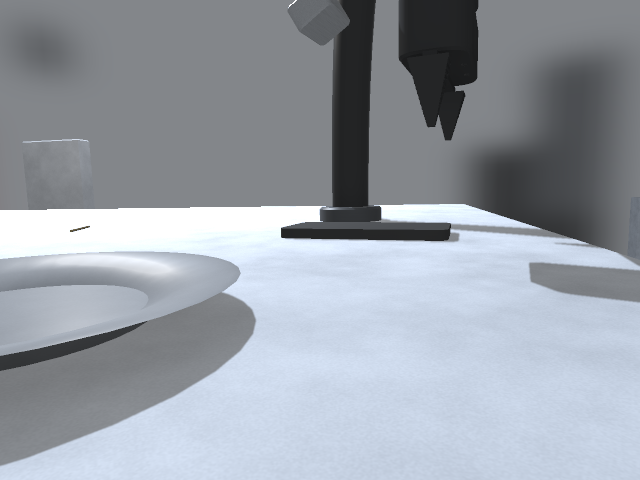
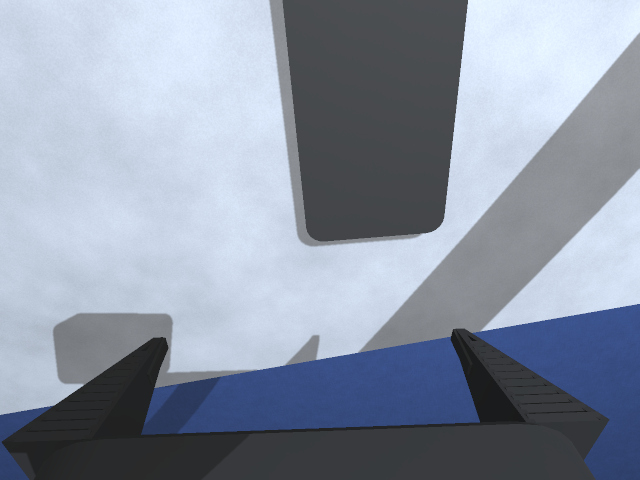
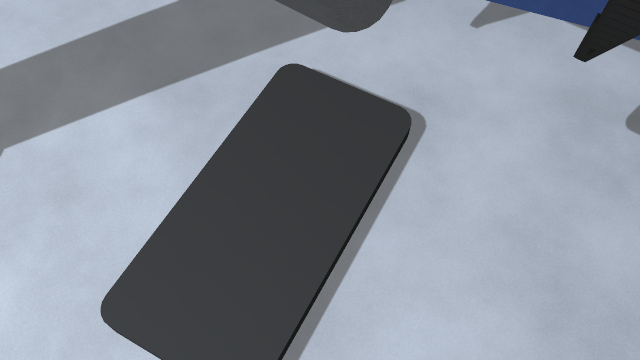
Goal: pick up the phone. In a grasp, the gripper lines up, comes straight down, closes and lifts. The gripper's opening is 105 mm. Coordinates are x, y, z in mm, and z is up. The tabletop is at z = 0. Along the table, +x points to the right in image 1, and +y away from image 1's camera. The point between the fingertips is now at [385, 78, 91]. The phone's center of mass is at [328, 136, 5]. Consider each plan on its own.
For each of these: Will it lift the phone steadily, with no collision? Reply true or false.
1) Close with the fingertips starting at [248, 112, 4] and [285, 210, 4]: true
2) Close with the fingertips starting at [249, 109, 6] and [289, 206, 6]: true
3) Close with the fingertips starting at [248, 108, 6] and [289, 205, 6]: true
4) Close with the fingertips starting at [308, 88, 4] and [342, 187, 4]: true
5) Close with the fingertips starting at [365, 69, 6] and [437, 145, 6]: false
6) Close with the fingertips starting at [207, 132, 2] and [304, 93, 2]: false
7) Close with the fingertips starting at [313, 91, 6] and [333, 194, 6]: true
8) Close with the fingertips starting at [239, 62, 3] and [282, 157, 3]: false
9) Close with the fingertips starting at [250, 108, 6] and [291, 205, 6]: true
